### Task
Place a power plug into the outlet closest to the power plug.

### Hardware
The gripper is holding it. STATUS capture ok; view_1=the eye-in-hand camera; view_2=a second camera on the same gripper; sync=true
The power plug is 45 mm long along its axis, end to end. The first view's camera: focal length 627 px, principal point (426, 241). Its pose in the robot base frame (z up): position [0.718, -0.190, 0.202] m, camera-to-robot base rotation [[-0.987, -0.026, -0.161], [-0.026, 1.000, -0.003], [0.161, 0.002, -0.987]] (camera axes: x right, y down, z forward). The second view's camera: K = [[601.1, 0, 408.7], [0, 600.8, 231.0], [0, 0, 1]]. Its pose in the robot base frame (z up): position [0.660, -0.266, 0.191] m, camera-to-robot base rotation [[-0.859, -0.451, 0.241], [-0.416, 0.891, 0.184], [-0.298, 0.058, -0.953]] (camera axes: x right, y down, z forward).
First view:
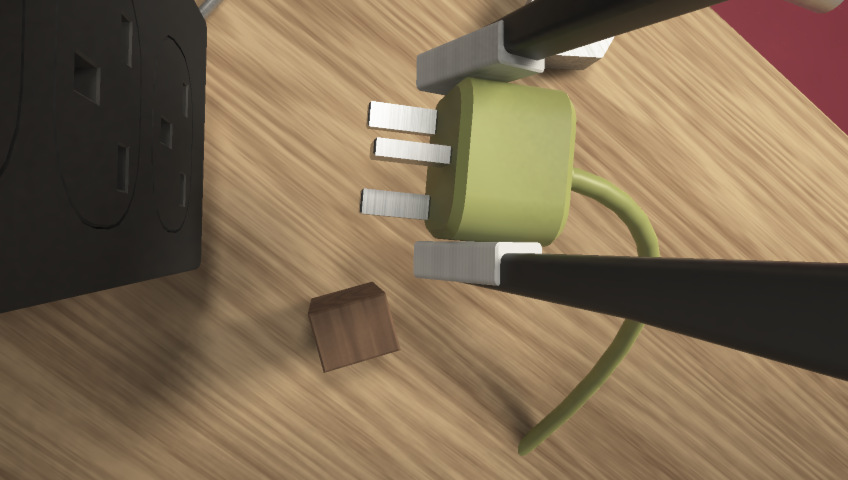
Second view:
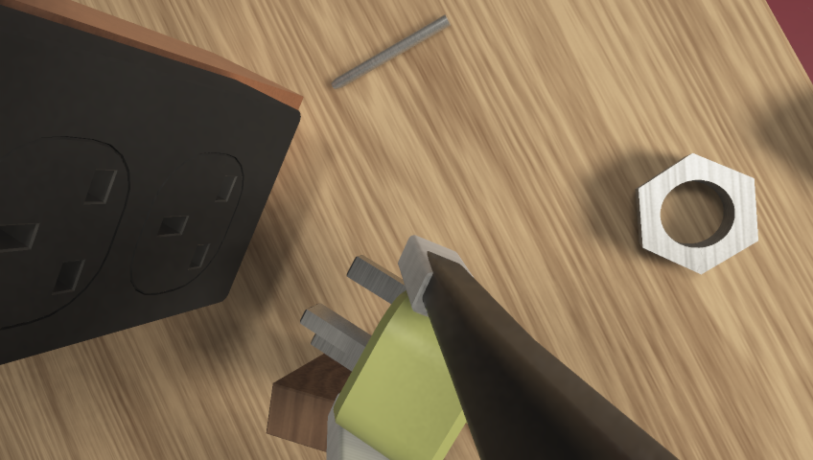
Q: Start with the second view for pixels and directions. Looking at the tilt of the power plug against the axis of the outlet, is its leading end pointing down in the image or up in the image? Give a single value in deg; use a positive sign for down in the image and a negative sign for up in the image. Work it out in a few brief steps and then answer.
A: Leading end at (321, 305)
30 mm back along its center line: (419, 369)
If it were straight, that would be at (421, 364)
The difference has a component of 5.0 px down in the image
At about 4.12 px/mm, that's 5.0 / 4.12 = 1.2 mm
Its tail end leans asin(1.2 / 30) = 2° that way, so its leading end points up in the image
=> -2
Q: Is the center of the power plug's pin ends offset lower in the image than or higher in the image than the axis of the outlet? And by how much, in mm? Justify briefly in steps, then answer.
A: Leading end at (321, 305), outlet at (191, 224)
Gap along the axis ≈ 43.9 mm
Pushed straight in, it lands at (189, 229)
Its miss has a component of 4.7 px down in the image
Scale that way ≈ 3.7 px/mm
Offset = 4.7 / 3.7 = 1.3 mm
=> 1.3 mm lower
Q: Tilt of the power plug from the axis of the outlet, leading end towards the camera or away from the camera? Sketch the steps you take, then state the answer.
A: If it were straight, the power plug would be seen about 72° from end-on
It's seen about 76° from end-on
Its tail end leans 76 - 72 = 4° away from the camera, so its leading end points towards the camera
=> towards
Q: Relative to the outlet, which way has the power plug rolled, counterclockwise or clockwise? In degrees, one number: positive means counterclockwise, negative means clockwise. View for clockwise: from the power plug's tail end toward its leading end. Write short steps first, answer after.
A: Across its leading end, its midline runs from (297, 350) to (345, 258)
Matched to the outlet, that would run from (297, 350) to (345, 258)
So it's rolled about 0°
=> 0
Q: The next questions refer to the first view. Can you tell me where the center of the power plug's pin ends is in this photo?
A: (368, 152)
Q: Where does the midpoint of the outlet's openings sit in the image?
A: (174, 137)
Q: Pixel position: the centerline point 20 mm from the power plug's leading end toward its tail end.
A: (449, 162)
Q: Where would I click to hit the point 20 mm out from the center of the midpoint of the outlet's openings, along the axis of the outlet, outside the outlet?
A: (265, 142)
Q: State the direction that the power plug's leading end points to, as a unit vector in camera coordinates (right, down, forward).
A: [-0.97, -0.09, -0.21]
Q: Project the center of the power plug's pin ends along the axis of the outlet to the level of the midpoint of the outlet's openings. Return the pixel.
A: (174, 143)
